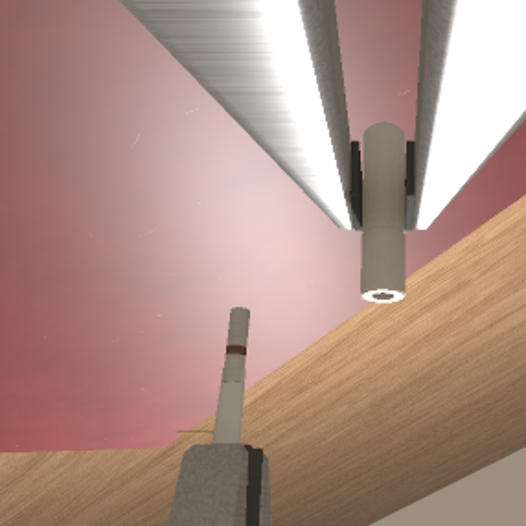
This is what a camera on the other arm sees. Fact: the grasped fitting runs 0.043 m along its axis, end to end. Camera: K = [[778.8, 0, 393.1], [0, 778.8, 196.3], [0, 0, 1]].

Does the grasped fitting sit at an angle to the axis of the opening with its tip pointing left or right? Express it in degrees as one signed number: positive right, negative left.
1
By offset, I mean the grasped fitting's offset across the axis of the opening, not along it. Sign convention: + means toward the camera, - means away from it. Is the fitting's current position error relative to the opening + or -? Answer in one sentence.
The error is -.
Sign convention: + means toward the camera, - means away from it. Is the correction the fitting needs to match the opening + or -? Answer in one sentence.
The correction is +.
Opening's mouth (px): (383, 296)
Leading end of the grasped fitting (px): (240, 310)
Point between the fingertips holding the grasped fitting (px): (228, 447)
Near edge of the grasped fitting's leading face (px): (239, 307)
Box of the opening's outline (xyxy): [372, 293, 393, 299]
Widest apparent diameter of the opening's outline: 21 px
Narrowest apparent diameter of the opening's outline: 7 px
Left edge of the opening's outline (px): (372, 296)
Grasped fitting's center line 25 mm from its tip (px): (227, 436)
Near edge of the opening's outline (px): (384, 293)
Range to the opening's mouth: 15.8 cm
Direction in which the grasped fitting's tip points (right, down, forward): [0.01, -0.89, 0.46]
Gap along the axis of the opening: 1.7 mm
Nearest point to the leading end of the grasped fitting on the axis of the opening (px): (383, 304)
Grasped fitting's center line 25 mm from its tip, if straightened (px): (229, 437)
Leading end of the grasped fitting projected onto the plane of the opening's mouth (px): (241, 302)
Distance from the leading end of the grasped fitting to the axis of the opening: 29.5 mm
